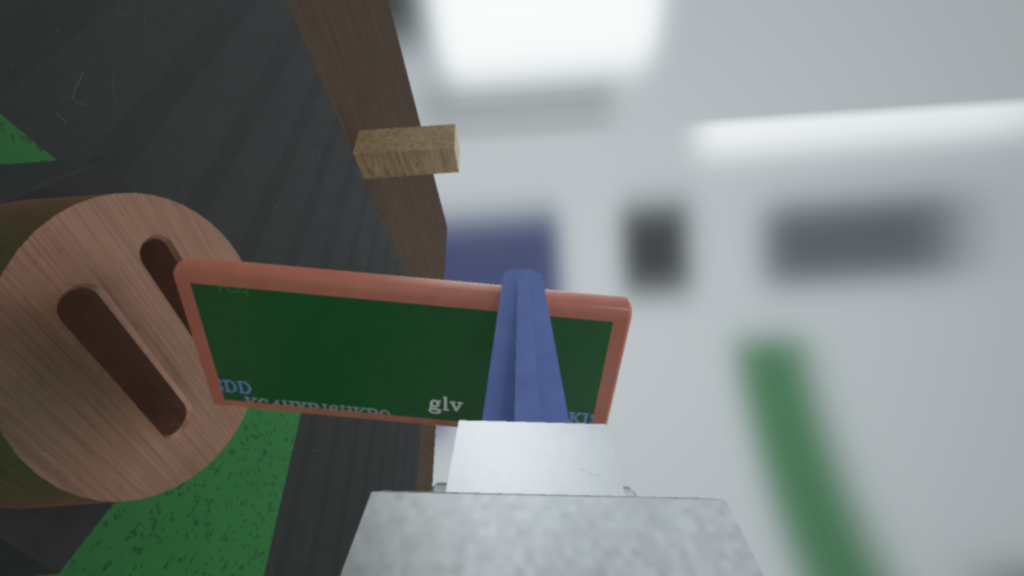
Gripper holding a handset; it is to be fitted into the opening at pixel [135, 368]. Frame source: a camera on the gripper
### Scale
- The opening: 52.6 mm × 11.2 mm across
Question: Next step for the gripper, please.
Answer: Tilt the handset's back end 9.3° toward the top of the picture, pivoting on its leading end. Roll it 9.0° counterclockwise, as seen from its back end. Move the handset 0.82 cm toward the bottom of the picture and 0.98 cm to the near side. Then push it straight in.
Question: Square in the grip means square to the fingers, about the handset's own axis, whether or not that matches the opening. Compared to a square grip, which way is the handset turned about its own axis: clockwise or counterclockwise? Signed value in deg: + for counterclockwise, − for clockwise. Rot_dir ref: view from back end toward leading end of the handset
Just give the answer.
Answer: 0.0
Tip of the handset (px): (204, 335)
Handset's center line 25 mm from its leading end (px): (284, 342)
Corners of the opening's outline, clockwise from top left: (52, 306), (91, 280), (194, 412), (172, 441)
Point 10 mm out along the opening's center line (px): (170, 365)
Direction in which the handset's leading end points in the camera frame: [-1.00, -0.09, 0.00]
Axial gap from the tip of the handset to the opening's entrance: 1.21 cm
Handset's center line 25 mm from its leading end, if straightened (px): (284, 329)
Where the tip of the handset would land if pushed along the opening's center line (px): (165, 338)
